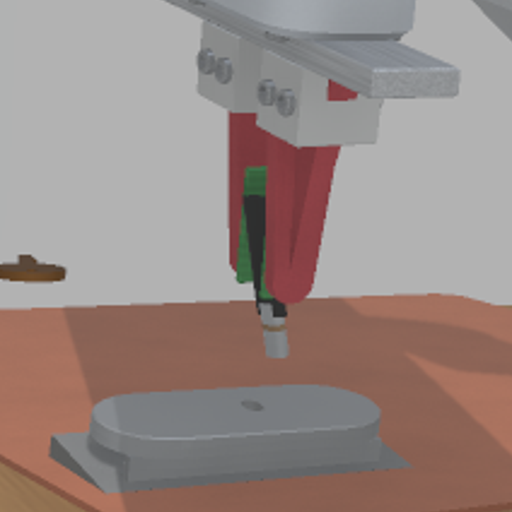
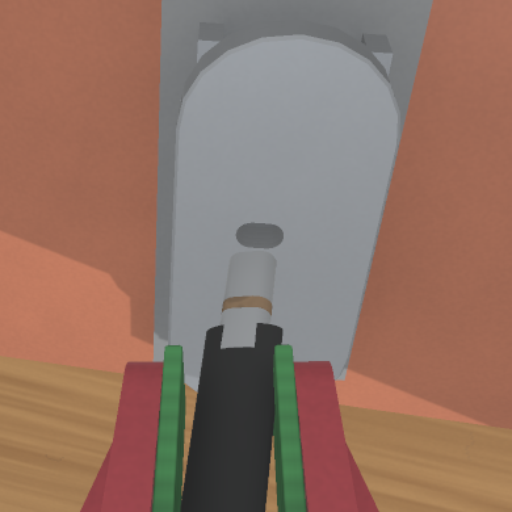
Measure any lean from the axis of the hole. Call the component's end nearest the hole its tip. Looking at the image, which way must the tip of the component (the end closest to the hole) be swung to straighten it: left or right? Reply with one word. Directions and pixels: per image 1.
left

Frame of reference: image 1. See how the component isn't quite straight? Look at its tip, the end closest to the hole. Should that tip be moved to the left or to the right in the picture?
Left

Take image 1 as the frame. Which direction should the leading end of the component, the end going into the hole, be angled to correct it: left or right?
left

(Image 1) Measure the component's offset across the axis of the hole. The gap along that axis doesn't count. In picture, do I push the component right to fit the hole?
No

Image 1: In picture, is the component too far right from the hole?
Yes

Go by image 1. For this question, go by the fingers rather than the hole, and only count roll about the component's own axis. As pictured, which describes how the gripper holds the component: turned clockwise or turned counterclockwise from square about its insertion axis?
It's held turned counterclockwise from square.

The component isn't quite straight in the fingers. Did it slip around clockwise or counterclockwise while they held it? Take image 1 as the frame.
It slipped around counterclockwise, 16 degrees.

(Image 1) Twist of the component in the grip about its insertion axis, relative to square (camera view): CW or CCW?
CCW

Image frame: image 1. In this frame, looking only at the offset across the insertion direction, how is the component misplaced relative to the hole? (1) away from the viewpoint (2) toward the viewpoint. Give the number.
1

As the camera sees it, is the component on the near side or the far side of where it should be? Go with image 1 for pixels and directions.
the far side

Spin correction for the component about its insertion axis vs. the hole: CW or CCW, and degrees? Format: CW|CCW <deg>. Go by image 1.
CW 20
